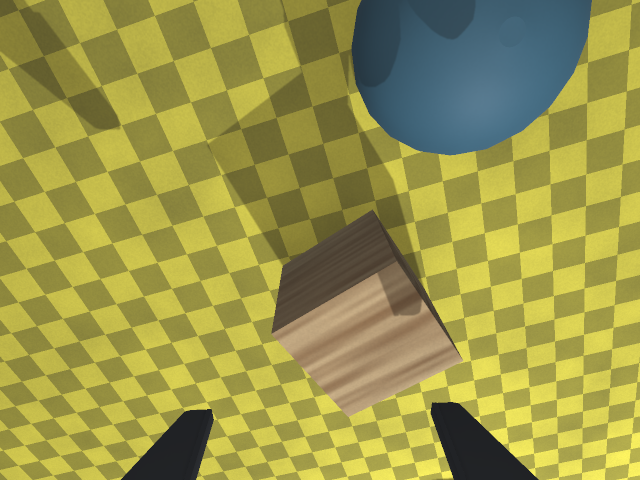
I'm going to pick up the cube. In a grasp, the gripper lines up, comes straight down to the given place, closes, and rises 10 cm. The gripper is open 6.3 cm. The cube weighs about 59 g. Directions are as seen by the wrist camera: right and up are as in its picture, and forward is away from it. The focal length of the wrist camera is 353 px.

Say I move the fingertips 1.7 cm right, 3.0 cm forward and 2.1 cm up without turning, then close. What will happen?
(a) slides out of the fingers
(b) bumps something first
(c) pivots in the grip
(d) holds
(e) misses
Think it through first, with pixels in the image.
Open fingertips: [282, 316] and [450, 311]
Their height above the table: 2.8 cm
Way in: clear.
The fingers overlap it by 1.8 cm from their tips.
Width at the pads: 5.6 cm
Once gripped, the pads press on it about 30° from head-on.
Weight: about 59 g
Center of mass: [361, 307], 0.1 cm horizontally from the middle of where it's gripped
The pads can hold that.
Answer: d
